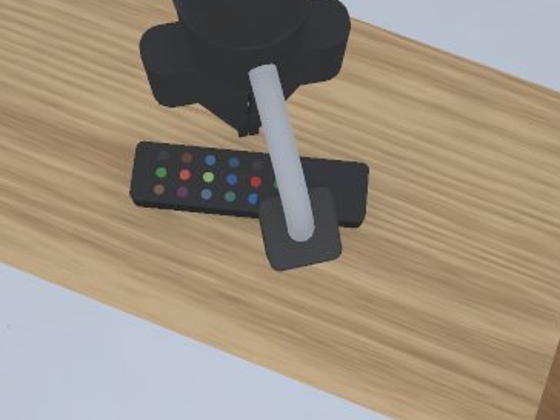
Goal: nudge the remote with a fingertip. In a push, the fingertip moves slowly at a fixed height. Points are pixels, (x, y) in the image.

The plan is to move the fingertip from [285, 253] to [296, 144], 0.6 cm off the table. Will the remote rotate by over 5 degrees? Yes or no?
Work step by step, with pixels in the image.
In the image, it goes mostly up.
The center of mass is at [249, 184].
The push's line passes right of the center of mass.
Pushing up, right of the center of mass, turns it counterclockwise.
Answer: Yes
